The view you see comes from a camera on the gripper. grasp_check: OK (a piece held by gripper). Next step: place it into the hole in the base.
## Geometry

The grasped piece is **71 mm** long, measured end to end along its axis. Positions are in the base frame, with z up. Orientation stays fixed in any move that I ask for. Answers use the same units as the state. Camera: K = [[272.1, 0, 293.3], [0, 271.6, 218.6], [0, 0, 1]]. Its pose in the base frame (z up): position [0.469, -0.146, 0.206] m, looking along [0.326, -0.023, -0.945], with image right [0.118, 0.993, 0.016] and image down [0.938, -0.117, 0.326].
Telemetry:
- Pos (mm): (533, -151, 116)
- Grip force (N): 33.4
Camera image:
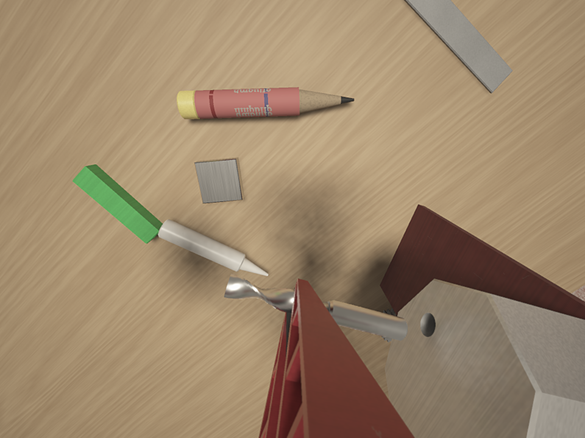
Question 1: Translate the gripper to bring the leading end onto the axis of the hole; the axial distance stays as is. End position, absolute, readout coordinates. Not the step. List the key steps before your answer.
Now at (533, -151, 116)
Move by (-5, 2, 1)
x: 533 - 5 = 528
y: -151 + 2 = -149
z: 116 + 1 = 117
So: (528, -149, 117)
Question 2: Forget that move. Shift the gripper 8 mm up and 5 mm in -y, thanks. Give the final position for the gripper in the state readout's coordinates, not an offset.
(533, -156, 124)
